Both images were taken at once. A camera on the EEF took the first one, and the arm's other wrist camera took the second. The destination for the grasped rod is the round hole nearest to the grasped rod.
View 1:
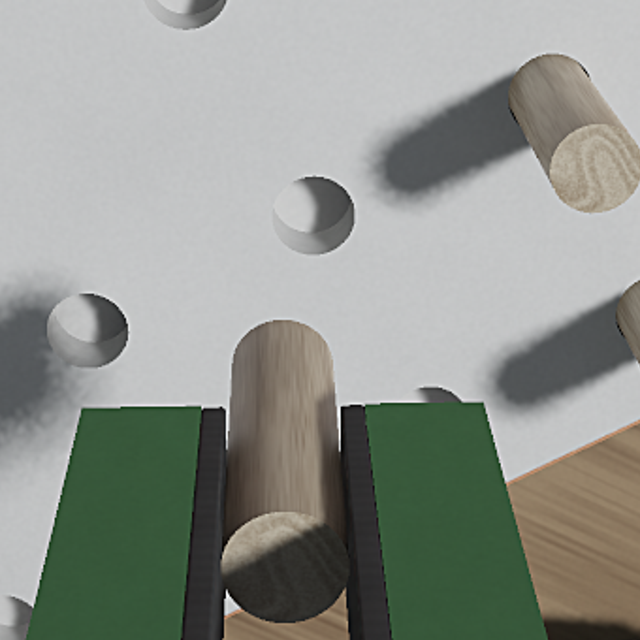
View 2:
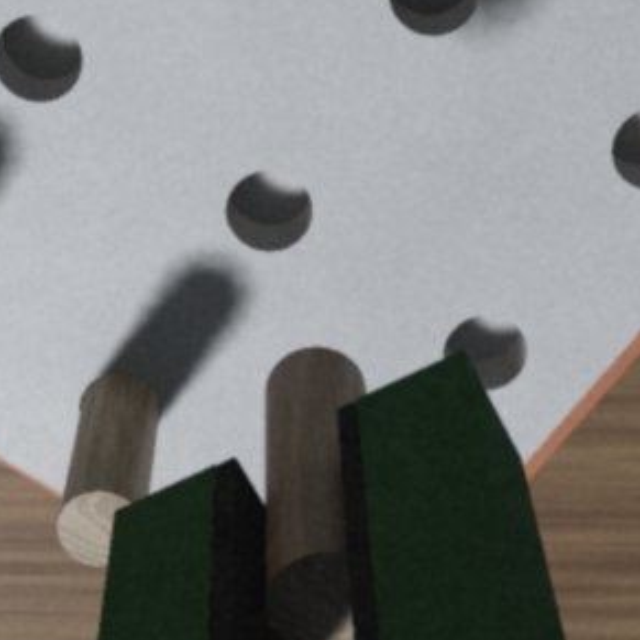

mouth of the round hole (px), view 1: (313, 216)
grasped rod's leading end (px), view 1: (282, 366)
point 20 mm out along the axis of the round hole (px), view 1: (320, 280)
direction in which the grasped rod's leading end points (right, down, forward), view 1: [-0.02, -0.38, 0.93]
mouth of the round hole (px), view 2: (269, 211)
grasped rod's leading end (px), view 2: (315, 392)
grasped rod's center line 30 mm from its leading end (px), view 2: (325, 571)
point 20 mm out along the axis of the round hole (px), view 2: (267, 285)
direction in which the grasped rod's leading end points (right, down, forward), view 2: [0.00, -0.46, 0.89]
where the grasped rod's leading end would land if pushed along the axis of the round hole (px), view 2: (311, 206)
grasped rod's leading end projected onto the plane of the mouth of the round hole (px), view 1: (275, 203)
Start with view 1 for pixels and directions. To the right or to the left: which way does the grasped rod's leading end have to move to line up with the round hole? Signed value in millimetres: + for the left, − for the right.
-4
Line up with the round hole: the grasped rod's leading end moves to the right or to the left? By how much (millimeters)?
right, 4 mm
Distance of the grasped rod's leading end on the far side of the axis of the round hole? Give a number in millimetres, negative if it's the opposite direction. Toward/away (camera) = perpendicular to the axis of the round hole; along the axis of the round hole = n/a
-2
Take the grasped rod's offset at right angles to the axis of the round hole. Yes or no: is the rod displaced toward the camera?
Yes
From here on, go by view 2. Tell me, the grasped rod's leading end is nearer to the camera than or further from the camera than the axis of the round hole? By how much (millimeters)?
nearer, 1 mm
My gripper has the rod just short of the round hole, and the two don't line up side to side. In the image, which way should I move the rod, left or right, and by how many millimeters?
Left, 5 mm
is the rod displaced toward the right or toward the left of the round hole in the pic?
toward the right
